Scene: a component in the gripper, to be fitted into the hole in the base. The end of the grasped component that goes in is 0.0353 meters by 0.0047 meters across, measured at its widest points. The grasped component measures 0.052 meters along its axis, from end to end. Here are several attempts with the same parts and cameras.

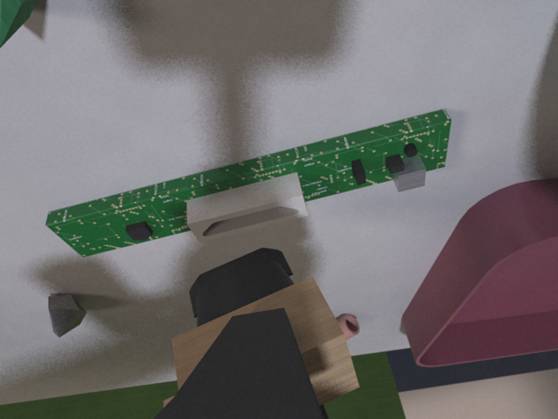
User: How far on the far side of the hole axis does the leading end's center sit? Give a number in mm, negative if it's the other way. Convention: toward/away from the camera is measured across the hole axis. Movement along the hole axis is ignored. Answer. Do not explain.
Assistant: 2.2

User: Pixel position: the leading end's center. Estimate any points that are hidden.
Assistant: (233, 265)

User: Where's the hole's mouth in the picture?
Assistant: (248, 219)

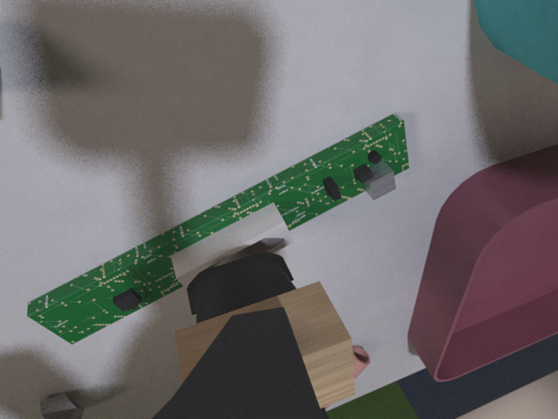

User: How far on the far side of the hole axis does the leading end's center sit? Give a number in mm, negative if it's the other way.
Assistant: -4.2

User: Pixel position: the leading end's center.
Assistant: (233, 265)

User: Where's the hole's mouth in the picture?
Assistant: (237, 259)

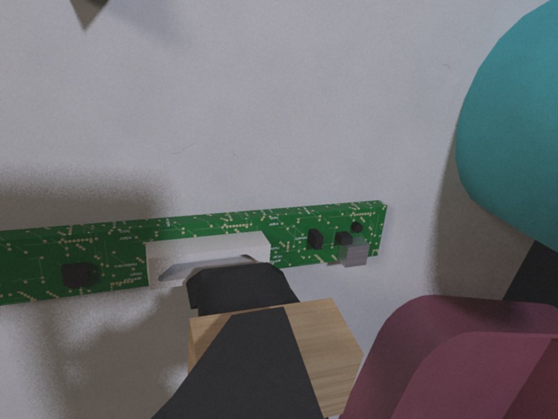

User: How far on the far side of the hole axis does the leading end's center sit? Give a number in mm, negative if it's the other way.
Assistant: 2.5

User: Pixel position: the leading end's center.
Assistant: (235, 270)

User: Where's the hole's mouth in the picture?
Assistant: (212, 266)

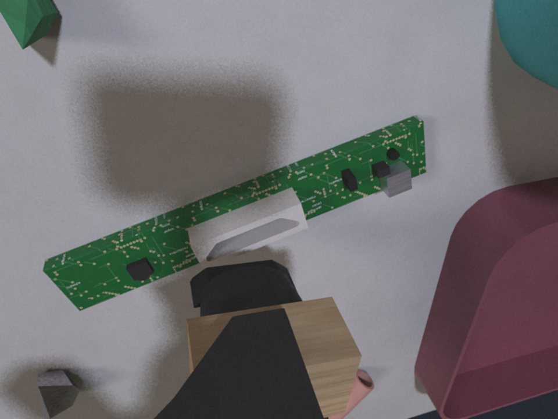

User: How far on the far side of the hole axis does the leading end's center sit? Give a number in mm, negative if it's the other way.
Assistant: 1.7

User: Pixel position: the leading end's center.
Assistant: (239, 268)

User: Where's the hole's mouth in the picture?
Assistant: (251, 237)

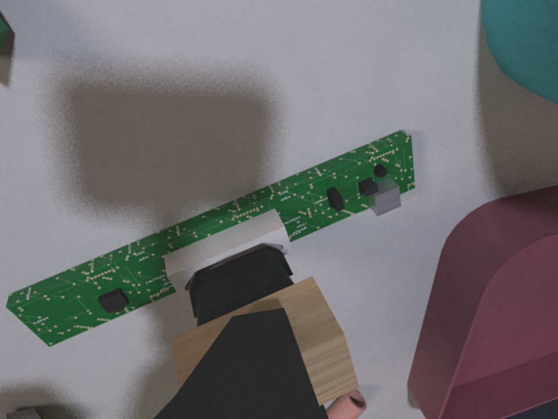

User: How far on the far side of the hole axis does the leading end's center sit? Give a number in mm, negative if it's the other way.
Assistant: 0.0

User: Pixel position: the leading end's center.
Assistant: (233, 265)

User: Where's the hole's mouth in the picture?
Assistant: (232, 263)

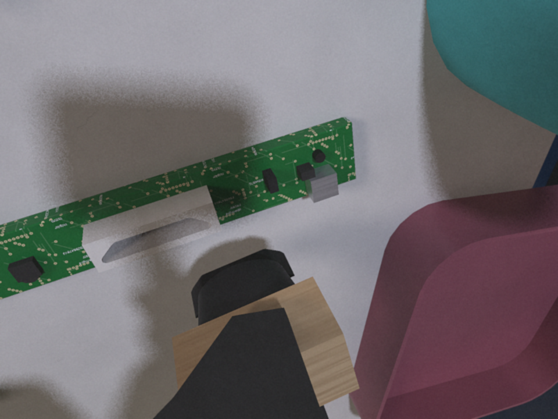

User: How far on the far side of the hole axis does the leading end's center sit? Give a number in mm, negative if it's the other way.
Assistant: 14.4

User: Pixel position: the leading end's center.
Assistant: (235, 266)

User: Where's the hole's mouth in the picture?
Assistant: (155, 237)

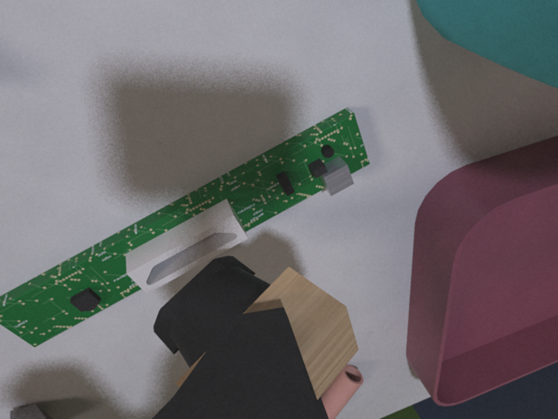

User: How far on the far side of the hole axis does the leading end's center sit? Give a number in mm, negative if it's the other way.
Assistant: -1.3

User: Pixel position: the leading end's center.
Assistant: (190, 286)

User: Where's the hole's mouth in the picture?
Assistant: (189, 255)

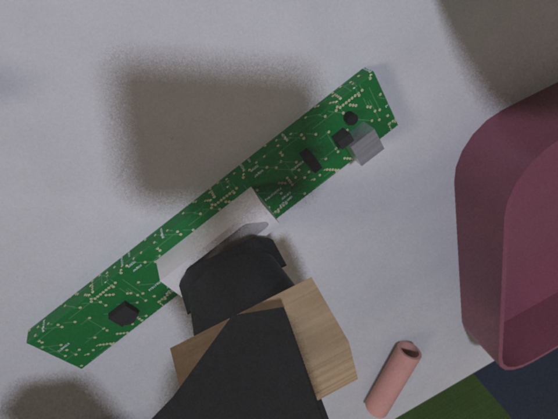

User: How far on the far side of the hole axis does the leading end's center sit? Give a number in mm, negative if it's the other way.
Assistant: -0.5

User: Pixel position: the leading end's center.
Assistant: (223, 256)

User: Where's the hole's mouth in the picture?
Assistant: (221, 252)
